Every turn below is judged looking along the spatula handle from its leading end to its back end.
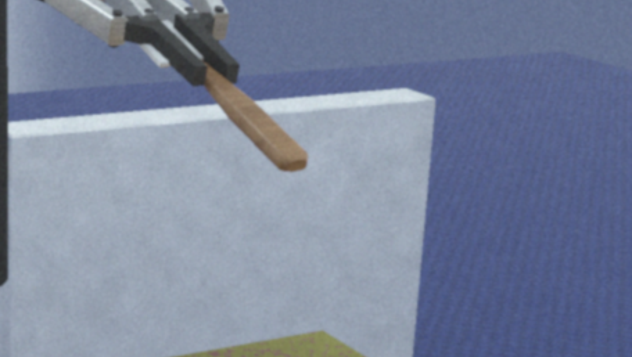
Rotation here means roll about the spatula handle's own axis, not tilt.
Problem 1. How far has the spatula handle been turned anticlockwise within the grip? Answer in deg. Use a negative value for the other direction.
4.7
